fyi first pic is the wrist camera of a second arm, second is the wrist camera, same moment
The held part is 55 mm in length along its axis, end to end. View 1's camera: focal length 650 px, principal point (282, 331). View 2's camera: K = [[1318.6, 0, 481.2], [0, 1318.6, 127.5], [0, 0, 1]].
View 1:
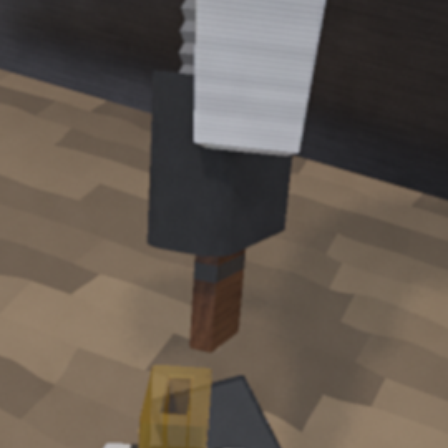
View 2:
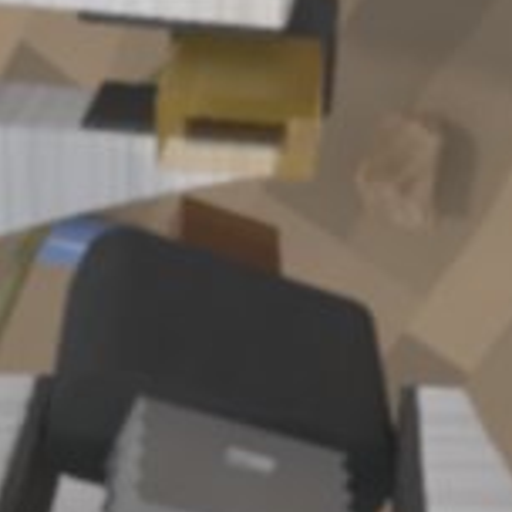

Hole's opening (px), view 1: (178, 393)
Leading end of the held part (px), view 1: (215, 340)
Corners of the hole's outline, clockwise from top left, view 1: (169, 375), (192, 376), (187, 413), (162, 412)
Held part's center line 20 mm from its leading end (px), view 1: (223, 227)
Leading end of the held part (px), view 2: (224, 223)
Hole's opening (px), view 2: (236, 136)
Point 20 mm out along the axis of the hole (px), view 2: (217, 217)
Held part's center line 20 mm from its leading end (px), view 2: (225, 319)
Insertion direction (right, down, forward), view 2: [-0.06, -0.46, 0.89]
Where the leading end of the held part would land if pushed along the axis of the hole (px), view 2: (234, 177)
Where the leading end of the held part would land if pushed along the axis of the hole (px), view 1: (211, 395)
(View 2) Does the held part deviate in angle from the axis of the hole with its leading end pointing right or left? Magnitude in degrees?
7° left
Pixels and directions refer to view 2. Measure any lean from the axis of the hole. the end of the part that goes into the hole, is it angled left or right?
left
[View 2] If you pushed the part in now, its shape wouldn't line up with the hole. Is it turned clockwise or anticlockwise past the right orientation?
It's turned clockwise past it.
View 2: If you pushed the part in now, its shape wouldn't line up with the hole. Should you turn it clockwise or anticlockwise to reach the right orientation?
Turn it anticlockwise.
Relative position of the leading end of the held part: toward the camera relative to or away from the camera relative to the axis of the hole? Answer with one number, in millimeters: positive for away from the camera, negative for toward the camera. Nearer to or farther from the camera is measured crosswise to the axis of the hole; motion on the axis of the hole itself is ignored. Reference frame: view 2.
5.9
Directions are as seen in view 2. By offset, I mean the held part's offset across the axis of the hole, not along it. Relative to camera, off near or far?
Far
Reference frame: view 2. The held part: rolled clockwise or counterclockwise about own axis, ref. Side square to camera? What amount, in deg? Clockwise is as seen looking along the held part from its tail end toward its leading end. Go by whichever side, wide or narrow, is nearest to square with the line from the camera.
24° clockwise
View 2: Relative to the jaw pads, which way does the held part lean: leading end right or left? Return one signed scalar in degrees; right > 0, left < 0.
-5
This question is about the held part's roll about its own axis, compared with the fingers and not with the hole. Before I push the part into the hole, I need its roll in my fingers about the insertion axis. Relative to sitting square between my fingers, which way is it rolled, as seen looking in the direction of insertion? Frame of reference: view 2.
Clockwise
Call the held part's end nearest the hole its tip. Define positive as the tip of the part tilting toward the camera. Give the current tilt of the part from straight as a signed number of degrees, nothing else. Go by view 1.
7
